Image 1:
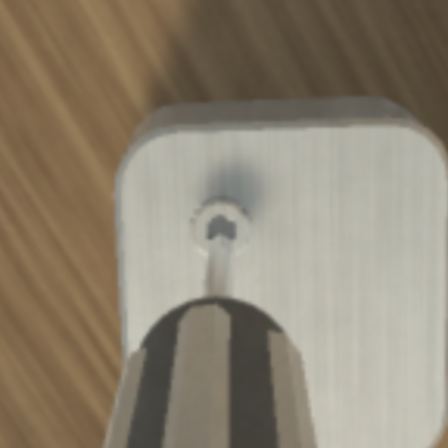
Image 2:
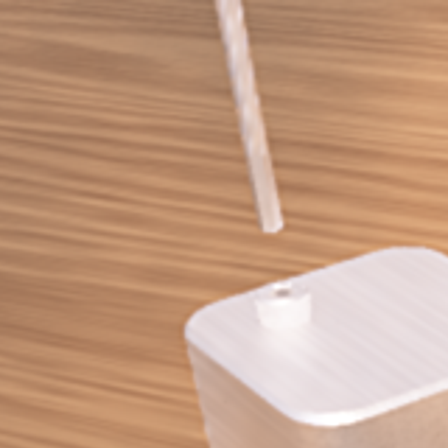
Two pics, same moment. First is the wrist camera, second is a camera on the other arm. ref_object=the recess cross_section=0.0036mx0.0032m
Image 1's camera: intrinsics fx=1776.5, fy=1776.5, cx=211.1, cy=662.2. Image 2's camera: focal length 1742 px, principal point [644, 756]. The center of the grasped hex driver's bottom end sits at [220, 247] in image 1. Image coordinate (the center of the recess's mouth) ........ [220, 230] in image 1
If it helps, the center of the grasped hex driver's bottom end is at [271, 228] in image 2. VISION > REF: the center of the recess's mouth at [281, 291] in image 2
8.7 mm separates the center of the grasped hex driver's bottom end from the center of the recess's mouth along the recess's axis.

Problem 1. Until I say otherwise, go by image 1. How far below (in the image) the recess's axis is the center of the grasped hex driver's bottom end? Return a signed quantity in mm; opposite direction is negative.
0.6
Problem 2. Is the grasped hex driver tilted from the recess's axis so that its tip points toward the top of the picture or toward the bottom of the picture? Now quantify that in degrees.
0°
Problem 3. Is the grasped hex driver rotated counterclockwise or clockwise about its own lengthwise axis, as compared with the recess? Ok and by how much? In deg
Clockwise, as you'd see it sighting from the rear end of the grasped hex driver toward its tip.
Can't tell exactly from this view: probably between 19° clockwise and 9° counterclockwise. I'd look again from closer, or from another side.
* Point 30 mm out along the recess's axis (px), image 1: [222, 275]
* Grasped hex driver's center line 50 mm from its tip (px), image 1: [217, 340]
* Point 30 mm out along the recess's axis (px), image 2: [239, 58]
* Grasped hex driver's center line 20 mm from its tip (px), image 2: [241, 71]
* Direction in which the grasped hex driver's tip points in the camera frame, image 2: [0.05, 0.77, 0.64]
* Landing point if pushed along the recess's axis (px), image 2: [282, 292]
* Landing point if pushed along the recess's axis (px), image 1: [220, 235]
